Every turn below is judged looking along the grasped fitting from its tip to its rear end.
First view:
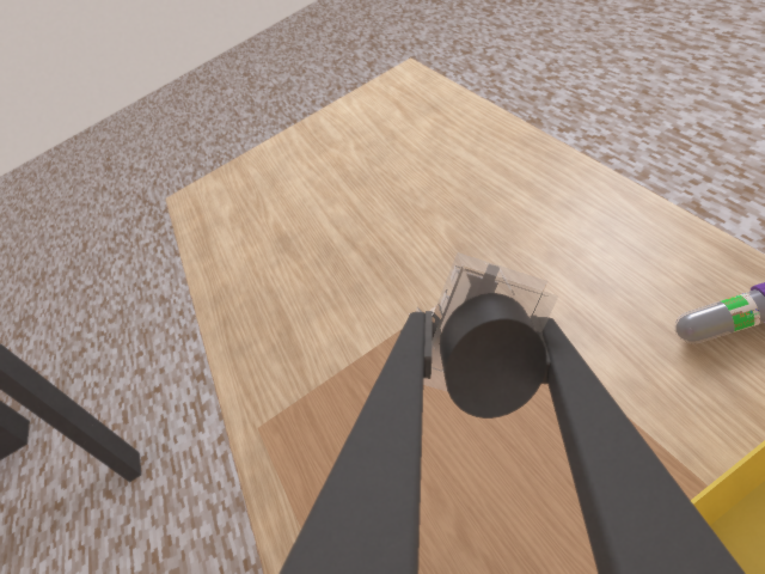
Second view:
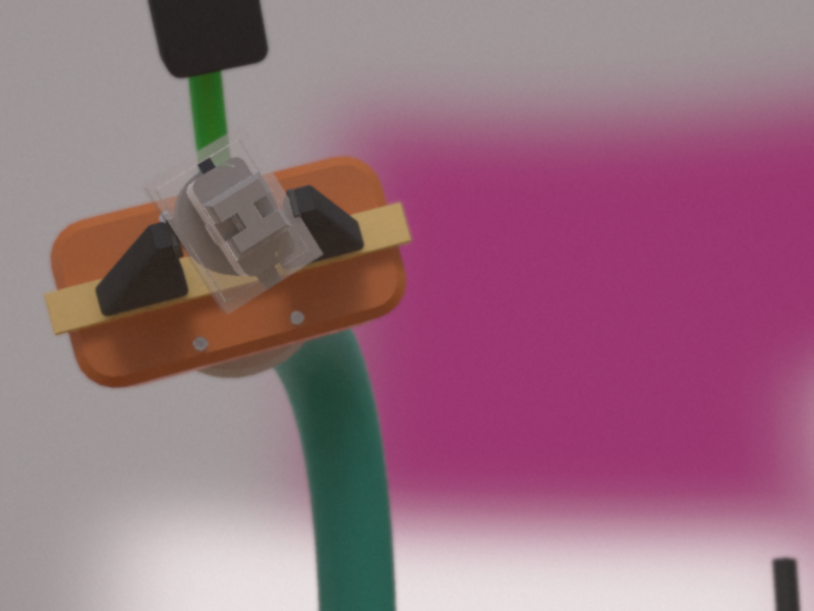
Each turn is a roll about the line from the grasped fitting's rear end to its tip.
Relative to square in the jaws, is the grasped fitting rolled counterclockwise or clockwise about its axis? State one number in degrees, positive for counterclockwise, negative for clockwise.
17

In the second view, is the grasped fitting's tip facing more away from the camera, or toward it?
toward
